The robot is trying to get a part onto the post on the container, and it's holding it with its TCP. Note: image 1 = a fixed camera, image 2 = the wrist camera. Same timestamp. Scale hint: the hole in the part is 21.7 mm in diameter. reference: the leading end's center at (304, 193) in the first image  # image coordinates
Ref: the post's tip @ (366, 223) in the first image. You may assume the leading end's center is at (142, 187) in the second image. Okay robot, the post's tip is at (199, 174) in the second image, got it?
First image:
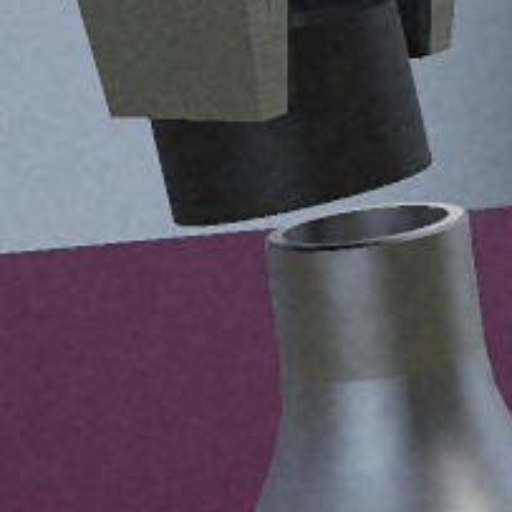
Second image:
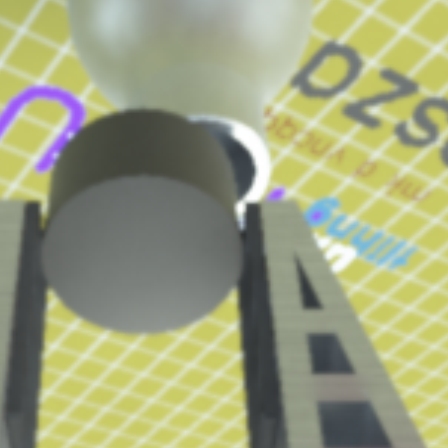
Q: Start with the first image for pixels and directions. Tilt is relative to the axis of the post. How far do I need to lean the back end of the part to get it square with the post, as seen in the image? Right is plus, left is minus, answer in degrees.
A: 5°
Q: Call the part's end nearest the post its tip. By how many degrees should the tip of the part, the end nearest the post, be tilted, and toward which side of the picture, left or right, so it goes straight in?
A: 5° to the left
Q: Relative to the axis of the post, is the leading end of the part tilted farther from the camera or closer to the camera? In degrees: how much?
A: 3 degrees closer
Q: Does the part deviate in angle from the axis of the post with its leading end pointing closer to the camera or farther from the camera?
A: Closer
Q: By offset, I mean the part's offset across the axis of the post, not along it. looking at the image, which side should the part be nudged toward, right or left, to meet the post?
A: right
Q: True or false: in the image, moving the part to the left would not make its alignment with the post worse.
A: False
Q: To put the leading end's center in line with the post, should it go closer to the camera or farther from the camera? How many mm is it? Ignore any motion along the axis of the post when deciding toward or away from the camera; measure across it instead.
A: 6.2 mm farther
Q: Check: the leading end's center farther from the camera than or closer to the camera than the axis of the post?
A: Closer
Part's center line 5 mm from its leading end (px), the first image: (292, 142)
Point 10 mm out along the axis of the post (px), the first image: (352, 123)
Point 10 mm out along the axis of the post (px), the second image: (202, 221)
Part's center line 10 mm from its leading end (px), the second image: (142, 230)
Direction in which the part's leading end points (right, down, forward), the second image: [0.00, -0.61, 0.79]
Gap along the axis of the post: 4.9 mm
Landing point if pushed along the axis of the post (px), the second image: (142, 165)
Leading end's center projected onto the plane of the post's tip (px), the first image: (310, 243)
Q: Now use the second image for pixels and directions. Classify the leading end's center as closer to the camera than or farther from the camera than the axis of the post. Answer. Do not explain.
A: Closer
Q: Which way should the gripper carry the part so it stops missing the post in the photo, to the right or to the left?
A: It should carry it to the right.
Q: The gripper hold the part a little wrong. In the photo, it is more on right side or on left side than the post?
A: Left side
